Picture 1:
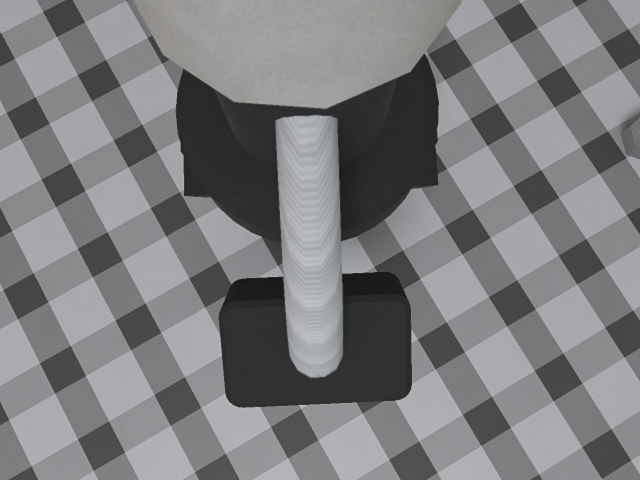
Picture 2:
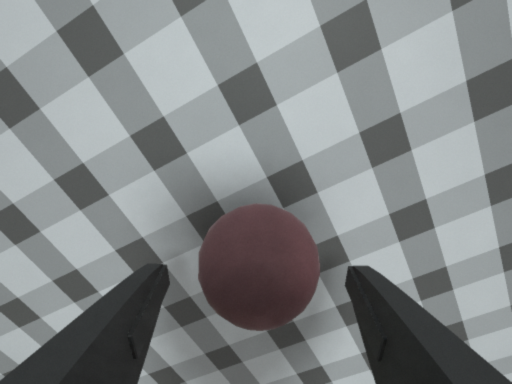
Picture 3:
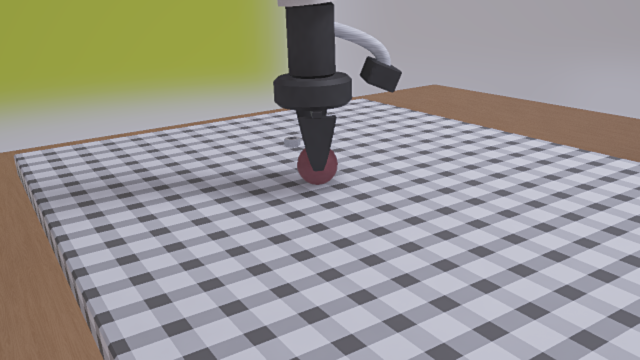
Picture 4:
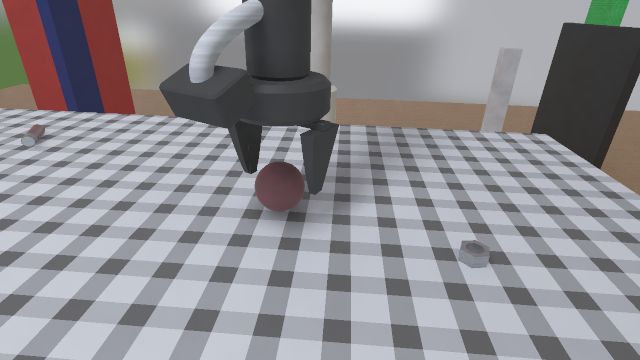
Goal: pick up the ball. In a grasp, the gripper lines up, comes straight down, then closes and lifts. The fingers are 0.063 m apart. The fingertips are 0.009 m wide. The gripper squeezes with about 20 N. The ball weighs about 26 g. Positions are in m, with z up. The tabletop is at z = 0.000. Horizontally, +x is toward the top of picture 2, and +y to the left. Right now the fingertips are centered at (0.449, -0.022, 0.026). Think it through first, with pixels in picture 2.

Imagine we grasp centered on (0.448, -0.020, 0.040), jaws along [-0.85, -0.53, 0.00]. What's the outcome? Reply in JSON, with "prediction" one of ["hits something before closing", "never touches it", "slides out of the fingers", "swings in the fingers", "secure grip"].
Open fingertips: (187, 233) and (299, 366)
Their height above the table: 0.040 m
Way in: clear.
The fingers overlap it by 0.004 m from their tips.
They meet a corner or a slope.
That's too steep for friction to hold.
Answer: {"prediction": "slides out of the fingers"}
